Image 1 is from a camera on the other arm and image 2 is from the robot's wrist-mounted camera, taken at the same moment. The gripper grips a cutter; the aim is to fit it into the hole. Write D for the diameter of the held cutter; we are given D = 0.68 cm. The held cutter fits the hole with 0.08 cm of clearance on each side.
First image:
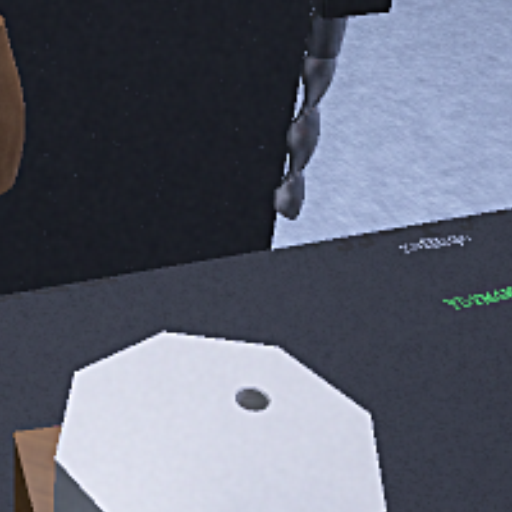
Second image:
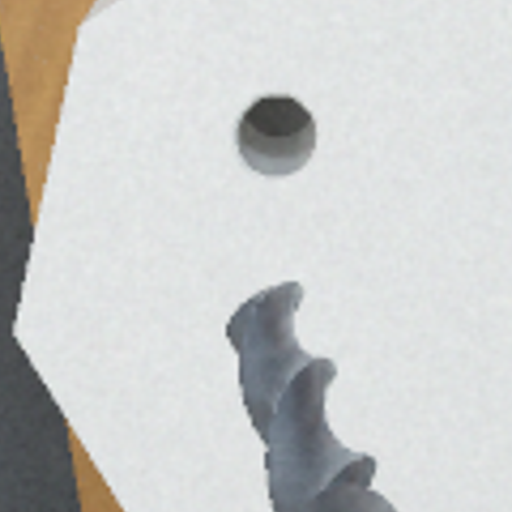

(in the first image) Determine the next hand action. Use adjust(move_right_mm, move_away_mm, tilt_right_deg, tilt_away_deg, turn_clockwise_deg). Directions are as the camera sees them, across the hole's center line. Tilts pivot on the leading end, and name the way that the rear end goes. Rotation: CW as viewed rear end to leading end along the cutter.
adjust(0.0, 0.0, -2, 7, 0)
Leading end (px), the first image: (285, 212)
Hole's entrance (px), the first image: (252, 398)
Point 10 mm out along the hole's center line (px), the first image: (257, 369)
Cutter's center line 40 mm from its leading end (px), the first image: (320, 58)
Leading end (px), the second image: (265, 311)
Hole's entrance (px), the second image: (276, 137)
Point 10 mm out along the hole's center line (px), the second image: (275, 160)
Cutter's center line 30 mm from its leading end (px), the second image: (317, 464)
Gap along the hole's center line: 57.4 mm
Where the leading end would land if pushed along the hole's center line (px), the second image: (276, 137)
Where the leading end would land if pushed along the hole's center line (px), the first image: (252, 398)
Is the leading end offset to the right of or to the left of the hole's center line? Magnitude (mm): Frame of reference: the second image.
0.0 mm
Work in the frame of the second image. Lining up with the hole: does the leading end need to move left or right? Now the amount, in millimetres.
0.0 mm
